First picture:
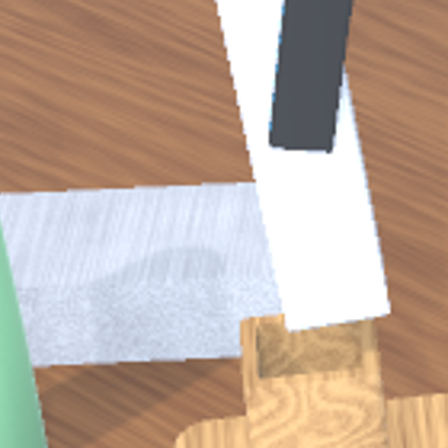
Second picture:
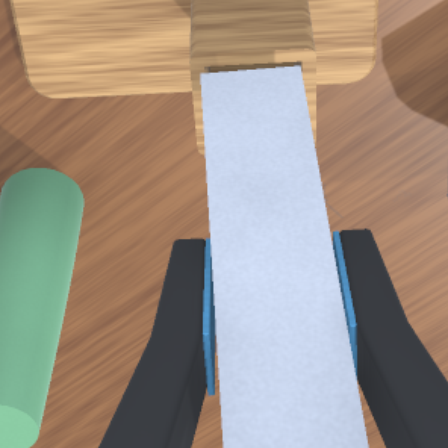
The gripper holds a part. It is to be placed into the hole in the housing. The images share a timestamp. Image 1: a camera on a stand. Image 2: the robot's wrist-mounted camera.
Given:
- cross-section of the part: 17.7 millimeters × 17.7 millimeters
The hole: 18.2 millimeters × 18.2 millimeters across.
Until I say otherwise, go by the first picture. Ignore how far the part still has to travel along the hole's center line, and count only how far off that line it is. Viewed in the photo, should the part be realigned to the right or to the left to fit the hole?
Left
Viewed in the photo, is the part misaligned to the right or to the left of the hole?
Right
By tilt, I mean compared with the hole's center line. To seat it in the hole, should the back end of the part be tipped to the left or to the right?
right
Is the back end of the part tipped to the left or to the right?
left
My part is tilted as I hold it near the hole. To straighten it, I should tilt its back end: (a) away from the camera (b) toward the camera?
a
